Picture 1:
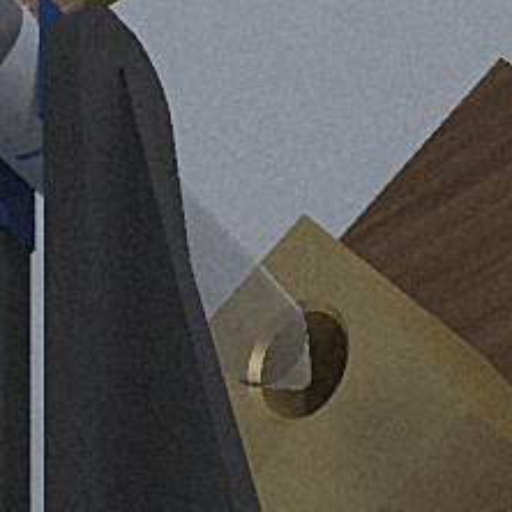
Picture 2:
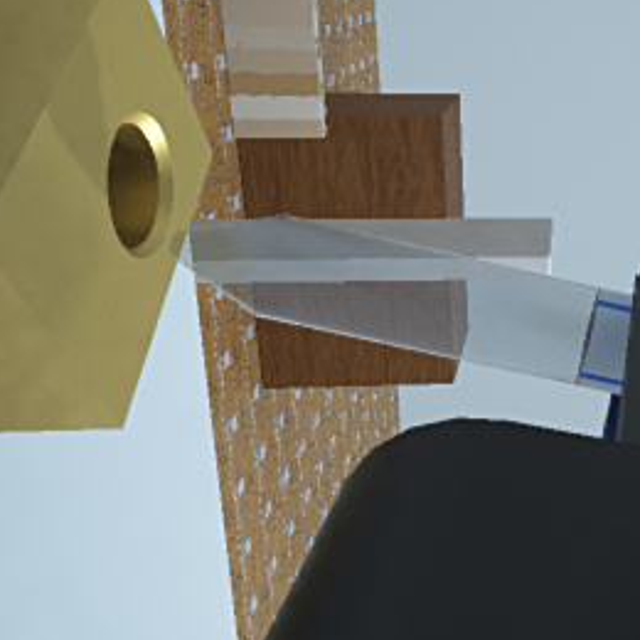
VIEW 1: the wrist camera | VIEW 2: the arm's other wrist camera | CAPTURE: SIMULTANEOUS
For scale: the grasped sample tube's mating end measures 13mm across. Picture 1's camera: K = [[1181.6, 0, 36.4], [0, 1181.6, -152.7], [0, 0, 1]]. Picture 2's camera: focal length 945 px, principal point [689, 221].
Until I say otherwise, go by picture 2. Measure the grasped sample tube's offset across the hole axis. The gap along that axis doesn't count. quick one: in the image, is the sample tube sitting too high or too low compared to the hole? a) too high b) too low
b
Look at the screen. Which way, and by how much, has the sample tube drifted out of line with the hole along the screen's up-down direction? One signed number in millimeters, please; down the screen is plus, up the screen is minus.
+7.3 mm
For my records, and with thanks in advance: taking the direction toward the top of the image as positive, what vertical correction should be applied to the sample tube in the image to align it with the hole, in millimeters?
+7.3 mm
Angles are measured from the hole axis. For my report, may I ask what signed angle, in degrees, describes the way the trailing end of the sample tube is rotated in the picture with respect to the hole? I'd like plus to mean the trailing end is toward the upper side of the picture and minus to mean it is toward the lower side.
-14°
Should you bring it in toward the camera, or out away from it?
Out away from it
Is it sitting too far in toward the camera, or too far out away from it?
Too far in toward the camera
